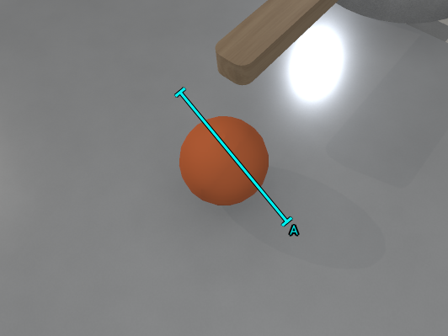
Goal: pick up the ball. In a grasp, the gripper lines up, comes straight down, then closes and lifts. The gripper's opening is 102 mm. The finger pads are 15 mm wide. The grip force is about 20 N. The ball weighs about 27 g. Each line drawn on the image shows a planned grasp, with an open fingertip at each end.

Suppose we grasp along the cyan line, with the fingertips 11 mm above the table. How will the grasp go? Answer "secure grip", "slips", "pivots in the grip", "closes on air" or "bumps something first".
secure grip
